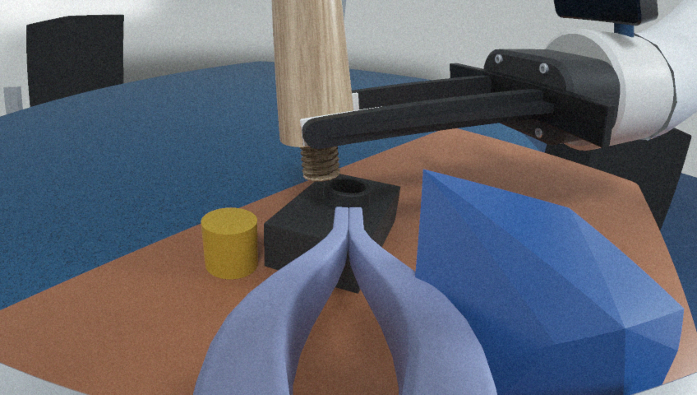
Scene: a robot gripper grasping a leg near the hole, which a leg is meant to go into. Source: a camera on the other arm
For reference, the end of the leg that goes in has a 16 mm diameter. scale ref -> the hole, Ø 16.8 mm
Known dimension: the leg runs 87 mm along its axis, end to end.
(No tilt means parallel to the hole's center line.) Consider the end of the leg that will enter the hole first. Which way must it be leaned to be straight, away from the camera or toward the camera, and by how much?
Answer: Toward the camera, 2°
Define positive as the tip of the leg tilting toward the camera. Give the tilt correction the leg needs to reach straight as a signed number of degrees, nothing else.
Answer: 2
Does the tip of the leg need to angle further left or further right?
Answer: Further left
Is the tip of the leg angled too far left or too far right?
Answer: Too far right
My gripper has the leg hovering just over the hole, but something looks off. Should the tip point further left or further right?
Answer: Further left.
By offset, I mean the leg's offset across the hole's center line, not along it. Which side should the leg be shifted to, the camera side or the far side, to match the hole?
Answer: The far side, 13 mm.
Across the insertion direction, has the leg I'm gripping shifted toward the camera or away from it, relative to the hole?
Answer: It has shifted toward the camera.
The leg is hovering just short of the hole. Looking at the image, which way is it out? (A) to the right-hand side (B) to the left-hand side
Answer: B
